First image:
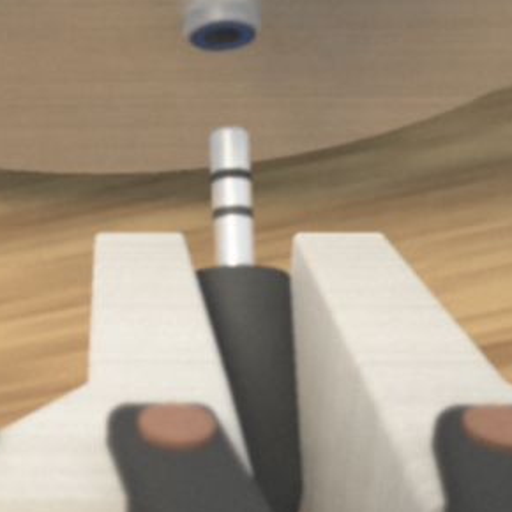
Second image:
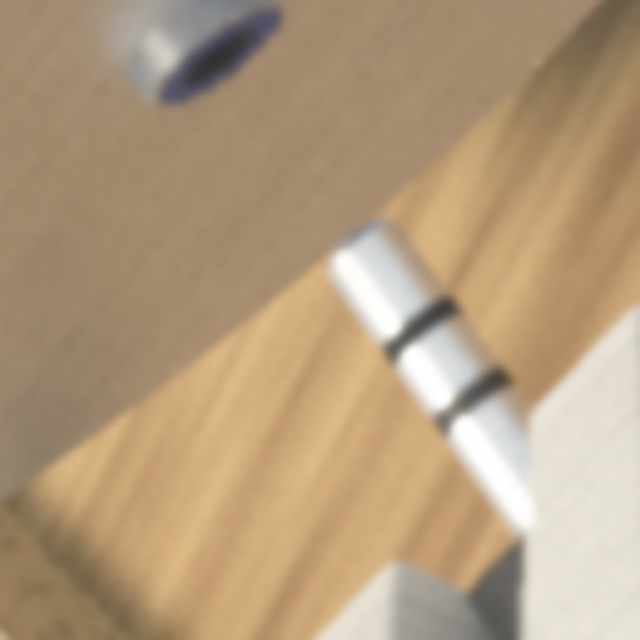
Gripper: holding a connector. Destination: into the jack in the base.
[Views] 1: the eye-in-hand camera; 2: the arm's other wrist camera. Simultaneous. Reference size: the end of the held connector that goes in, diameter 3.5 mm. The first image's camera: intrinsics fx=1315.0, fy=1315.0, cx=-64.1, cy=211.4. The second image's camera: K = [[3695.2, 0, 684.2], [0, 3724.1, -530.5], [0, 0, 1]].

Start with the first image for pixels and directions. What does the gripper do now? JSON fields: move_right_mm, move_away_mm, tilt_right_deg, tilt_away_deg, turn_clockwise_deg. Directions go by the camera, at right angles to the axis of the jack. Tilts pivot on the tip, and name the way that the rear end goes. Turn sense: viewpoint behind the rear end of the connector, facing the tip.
{"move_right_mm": -0.1, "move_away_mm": 0.1, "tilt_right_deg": 1, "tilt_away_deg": 0, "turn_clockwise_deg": 0}
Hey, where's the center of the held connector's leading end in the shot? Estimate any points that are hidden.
[228, 131]
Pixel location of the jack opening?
[222, 36]
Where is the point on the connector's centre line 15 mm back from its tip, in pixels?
[236, 290]
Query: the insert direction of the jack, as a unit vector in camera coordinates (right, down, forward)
[0.02, -0.95, 0.32]
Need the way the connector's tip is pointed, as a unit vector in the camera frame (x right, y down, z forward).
[0.03, -0.95, 0.32]
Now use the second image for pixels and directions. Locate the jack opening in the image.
[221, 56]
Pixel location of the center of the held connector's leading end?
[355, 239]
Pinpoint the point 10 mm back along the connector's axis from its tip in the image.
[501, 440]
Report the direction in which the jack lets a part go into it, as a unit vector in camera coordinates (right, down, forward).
[-0.61, -0.72, 0.33]
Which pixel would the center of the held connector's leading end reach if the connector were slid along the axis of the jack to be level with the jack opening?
[220, 55]
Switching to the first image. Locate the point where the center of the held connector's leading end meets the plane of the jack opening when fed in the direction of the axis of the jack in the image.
[223, 35]
